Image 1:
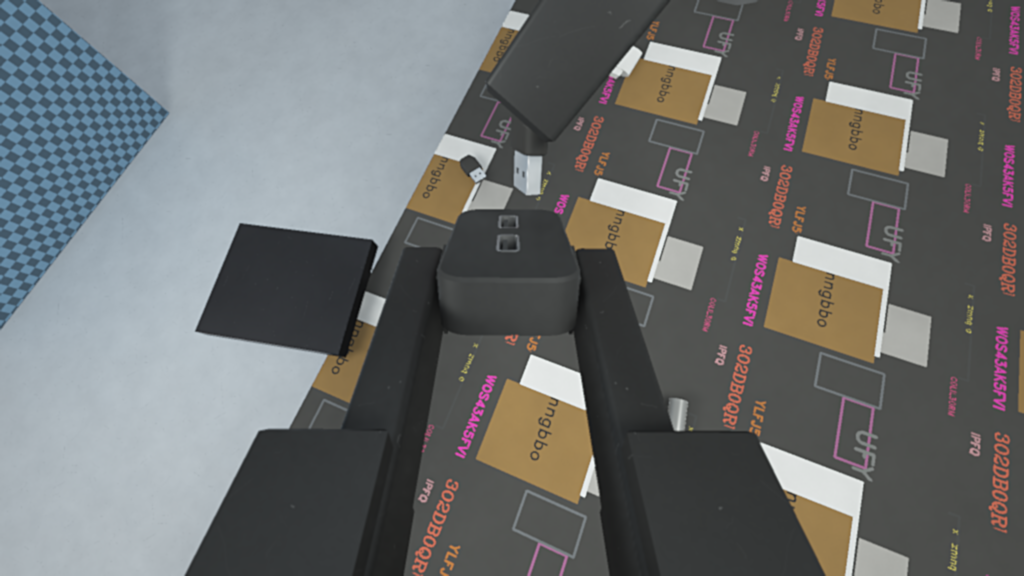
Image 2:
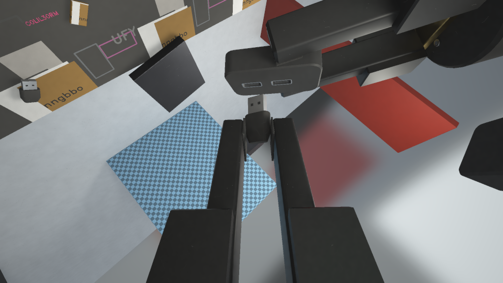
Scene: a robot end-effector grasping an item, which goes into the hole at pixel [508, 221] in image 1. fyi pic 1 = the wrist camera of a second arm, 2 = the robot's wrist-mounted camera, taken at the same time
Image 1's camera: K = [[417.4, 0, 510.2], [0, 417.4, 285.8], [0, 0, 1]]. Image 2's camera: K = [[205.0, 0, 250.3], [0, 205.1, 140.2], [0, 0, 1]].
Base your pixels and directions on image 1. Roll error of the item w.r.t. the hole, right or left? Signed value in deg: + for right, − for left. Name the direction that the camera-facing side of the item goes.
19

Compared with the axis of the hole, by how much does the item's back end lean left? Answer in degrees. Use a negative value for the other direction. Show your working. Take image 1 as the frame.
Tip at [526, 190]
10 mm back along its center line: [527, 157]
If it were straight, that would be at [527, 157]
The difference has a component of 0.5 px right
At about 3.26 px/mm, that's 0.5 / 3.26 = 0.2 mm
Its back end leans asin(0.2 / 10) = 1° that way, so its tip points left
Final answer: -1

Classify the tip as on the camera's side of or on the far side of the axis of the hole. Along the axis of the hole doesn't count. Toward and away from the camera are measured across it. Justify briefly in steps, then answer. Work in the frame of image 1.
Image 1: tip at [526, 190], hole at [508, 221]
Image 2: tip at [257, 96], hole at [252, 84]
Let g be the gap along the axis, d the offset away from image 1's camera, and s the offset to the right in image 1
s ≈ 5.8 mm
In image 1 it looks 9.9 mm out along the axis: 0.96 g + 0.3 d - 0.01 s = 9.9
In image 2 it looks 3.5 mm across the axis (right is positive): -0.98 d - 0.2 s = 3.5
Solving: g = 11.9 mm, d = -4.8 mm
Final answer: Camera's side

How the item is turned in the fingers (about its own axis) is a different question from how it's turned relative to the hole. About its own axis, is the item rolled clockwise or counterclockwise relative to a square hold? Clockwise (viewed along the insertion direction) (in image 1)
Counterclockwise

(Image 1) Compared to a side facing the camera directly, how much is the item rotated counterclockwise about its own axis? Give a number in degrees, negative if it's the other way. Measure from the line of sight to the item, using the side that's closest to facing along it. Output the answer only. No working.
22
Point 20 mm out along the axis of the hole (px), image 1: [508, 161]
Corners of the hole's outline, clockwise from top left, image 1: [500, 216], [515, 216], [516, 227], [500, 227]
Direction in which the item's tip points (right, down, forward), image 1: [-0.02, 0.88, 0.48]
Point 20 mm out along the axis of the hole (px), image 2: [251, 111]
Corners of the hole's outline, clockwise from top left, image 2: [242, 83], [260, 82], [261, 85], [244, 87]
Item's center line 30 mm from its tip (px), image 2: [258, 140]
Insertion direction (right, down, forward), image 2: [0.02, -0.98, 0.19]
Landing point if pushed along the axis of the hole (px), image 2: [257, 80]
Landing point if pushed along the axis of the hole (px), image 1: [525, 226]

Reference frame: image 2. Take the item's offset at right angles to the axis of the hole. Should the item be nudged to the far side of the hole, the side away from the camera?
Yes
